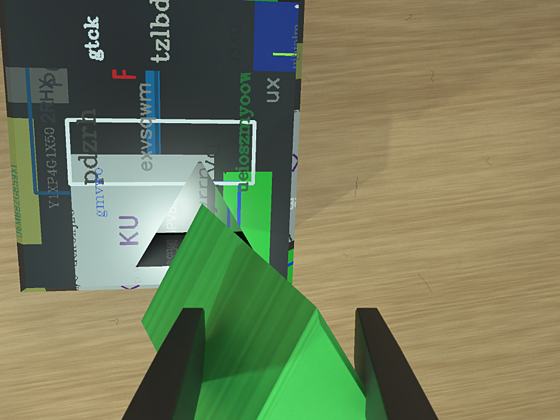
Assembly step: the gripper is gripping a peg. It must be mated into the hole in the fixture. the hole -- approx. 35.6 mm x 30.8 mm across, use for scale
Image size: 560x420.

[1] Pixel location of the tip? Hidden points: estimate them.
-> x=202, y=273

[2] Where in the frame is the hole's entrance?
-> x=199, y=231

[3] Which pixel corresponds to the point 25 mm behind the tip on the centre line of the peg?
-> x=236, y=314

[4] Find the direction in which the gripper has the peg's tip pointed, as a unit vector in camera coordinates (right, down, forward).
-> [-0.40, -0.28, 0.87]

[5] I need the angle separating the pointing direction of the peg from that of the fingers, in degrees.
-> 24

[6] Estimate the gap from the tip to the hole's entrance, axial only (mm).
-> 18.4

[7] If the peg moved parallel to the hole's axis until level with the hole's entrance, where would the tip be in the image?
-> x=199, y=249

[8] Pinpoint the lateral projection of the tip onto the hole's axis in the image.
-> x=203, y=253

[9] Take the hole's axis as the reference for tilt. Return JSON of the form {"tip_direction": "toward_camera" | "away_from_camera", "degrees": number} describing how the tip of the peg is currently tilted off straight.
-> {"tip_direction": "toward_camera", "degrees": 3}

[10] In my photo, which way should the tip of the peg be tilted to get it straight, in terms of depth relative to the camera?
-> Away from the camera

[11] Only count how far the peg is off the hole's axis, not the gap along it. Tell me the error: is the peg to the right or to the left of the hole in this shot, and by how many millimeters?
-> To the left, 0.9 millimeters

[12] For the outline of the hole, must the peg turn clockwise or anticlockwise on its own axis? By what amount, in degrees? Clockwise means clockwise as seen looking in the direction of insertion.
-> 2° clockwise

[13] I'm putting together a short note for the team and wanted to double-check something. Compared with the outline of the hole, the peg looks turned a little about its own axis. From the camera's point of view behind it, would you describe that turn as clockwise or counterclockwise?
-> Counterclockwise

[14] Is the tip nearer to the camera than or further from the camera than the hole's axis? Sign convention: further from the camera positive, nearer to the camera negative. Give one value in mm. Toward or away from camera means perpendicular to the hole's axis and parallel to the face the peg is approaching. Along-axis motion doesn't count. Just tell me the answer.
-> 5.5

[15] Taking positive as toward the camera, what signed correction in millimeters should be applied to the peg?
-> +5.5 mm
